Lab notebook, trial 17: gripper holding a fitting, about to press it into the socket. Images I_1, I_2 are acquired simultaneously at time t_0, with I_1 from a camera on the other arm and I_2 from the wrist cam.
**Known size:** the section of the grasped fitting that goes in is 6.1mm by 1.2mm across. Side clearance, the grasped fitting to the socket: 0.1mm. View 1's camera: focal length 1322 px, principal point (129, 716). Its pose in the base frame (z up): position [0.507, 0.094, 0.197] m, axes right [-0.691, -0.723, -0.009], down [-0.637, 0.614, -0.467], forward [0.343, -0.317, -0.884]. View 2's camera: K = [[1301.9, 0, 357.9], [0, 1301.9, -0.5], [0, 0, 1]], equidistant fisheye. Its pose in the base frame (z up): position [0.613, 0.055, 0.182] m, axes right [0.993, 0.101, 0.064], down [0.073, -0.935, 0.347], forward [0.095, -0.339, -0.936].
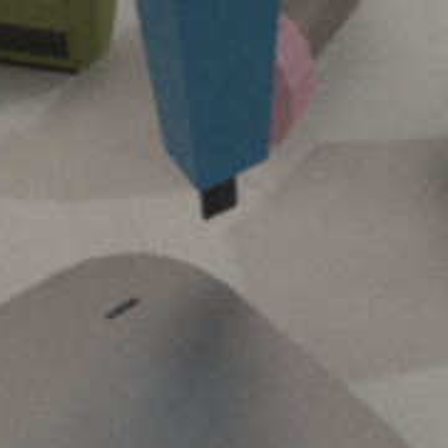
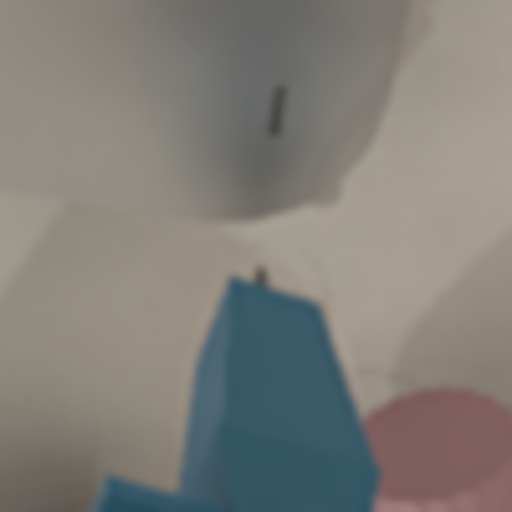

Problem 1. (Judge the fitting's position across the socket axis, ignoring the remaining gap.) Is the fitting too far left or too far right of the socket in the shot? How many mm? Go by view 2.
Left, 3 mm
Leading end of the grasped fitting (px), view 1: (219, 211)
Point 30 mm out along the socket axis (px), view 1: (118, 145)
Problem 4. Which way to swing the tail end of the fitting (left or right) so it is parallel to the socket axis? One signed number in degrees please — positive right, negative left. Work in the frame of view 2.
-2
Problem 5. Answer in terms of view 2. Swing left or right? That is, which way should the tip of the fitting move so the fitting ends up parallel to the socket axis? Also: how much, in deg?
Right, 2 deg
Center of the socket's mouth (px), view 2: (277, 111)
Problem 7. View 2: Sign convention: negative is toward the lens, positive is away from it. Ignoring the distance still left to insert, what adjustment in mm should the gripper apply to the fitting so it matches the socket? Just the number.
-20
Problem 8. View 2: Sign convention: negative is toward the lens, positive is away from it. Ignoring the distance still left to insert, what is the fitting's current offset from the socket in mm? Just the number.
20
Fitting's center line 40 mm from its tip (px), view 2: (268, 482)
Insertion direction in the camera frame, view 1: [0.01, 0.47, 0.88]
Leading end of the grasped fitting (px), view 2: (254, 288)
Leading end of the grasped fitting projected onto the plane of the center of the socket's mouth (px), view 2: (254, 255)
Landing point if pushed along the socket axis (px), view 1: (217, 249)
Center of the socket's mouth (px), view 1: (121, 308)
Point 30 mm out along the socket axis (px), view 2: (279, 244)
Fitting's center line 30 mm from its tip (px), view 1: (208, 42)
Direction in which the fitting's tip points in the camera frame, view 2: [-0.10, -0.24, 0.97]
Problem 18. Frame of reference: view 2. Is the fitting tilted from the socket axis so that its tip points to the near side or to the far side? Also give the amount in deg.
Far side, 6 deg
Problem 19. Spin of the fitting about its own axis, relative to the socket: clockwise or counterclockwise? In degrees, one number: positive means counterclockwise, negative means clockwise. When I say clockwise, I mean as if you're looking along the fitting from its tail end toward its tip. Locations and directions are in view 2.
-11
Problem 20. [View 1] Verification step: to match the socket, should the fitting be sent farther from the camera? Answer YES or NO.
NO
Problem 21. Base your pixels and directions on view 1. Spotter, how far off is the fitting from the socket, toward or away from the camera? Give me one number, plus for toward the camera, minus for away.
-13 mm
